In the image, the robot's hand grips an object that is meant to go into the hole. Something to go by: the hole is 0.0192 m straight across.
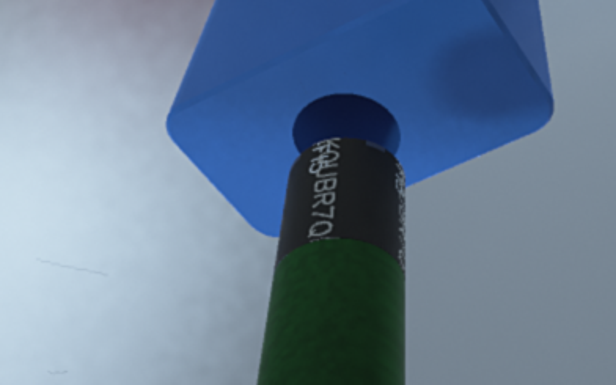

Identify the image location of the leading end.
(347, 179)

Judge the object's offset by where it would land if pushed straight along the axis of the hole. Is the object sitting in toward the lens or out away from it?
in

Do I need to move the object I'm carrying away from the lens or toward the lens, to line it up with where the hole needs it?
I need to move it away from the lens.

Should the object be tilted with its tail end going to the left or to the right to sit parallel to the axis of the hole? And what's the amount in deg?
3° left

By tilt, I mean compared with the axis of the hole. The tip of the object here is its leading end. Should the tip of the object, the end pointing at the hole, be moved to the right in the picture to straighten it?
Yes

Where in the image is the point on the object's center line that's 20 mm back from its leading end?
(339, 286)

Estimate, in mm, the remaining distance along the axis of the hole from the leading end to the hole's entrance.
17.8 mm

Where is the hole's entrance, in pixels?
(346, 136)
